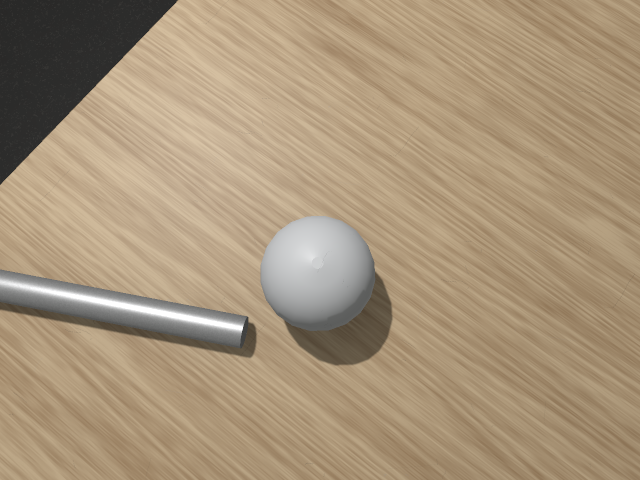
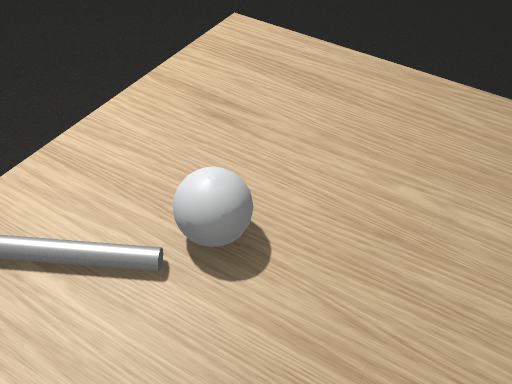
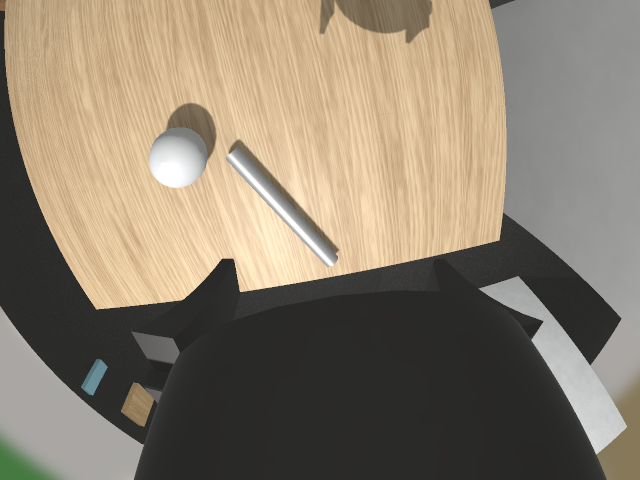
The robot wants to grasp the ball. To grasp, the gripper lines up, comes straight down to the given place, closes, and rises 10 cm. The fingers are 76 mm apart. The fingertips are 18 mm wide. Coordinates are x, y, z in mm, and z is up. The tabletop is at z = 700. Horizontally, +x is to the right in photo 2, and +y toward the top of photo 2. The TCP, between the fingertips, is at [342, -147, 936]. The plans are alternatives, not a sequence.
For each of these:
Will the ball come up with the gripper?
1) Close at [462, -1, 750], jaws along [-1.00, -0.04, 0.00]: No.
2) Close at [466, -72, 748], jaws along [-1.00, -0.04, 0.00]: No.
